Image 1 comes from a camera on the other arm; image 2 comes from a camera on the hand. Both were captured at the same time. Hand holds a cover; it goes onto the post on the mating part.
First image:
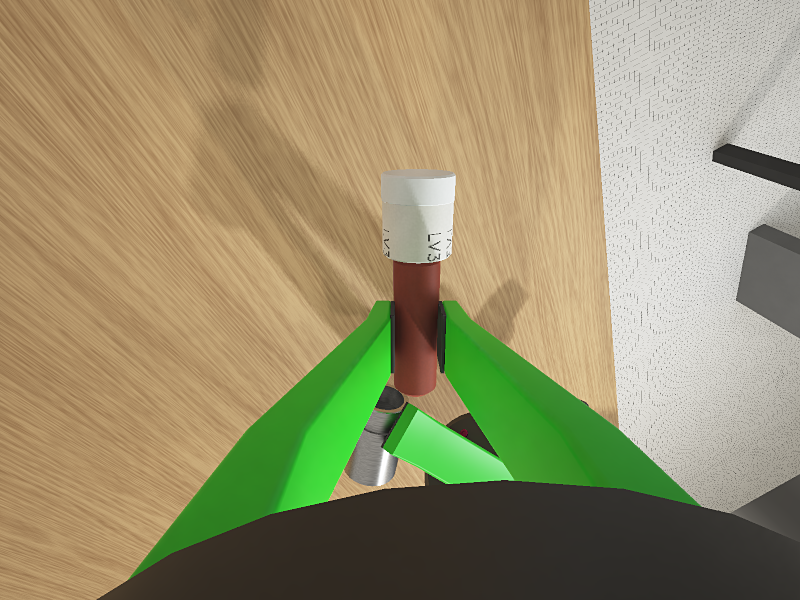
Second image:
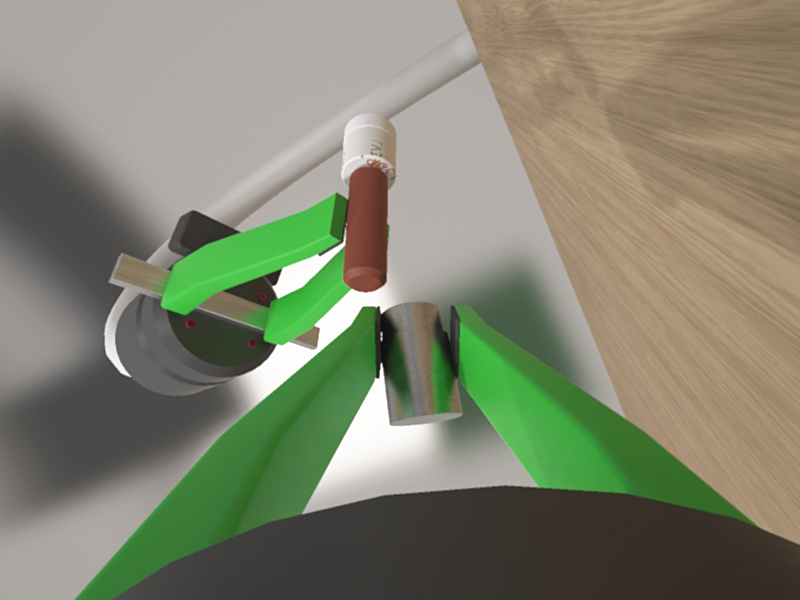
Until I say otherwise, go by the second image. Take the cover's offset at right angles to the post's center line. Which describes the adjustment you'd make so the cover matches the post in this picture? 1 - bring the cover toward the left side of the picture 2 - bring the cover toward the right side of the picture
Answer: 1
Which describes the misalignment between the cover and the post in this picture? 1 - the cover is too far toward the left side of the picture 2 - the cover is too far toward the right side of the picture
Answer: 2
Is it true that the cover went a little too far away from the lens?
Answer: Yes
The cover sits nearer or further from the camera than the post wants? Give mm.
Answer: Further, 1.0 mm.
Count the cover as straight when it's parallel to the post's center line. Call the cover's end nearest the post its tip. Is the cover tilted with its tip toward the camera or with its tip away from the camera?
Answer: It's tilted 8° with its tip toward the camera.
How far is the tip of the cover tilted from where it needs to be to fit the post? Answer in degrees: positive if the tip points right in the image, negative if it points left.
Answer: -7°
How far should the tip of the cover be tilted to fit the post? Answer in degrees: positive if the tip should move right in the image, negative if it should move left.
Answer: +7°
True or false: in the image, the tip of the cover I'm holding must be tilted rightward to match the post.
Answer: True
